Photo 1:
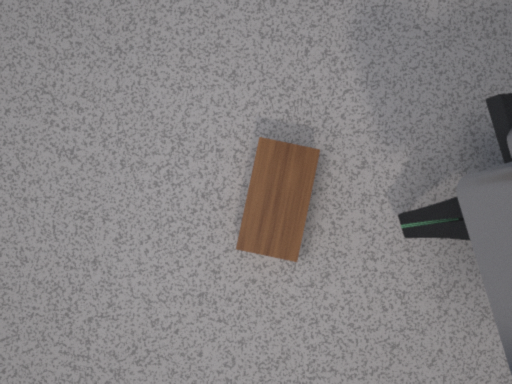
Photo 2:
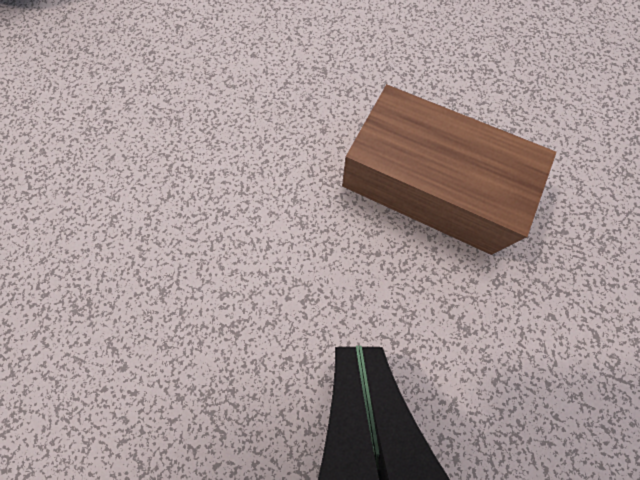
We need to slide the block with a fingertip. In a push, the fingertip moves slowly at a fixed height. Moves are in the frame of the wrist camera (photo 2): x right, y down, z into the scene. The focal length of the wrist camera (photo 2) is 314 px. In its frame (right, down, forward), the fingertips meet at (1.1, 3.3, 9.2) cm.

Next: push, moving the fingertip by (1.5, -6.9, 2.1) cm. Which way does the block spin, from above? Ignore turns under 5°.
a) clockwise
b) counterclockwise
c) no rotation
a

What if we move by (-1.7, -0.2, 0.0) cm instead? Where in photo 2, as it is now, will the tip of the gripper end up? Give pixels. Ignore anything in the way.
(299, 345)

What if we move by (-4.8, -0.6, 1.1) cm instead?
(207, 321)

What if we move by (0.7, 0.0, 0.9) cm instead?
(377, 340)

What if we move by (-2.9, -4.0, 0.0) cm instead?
(258, 214)

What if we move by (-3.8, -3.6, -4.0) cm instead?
(159, 219)

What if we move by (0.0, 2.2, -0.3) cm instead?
(359, 434)
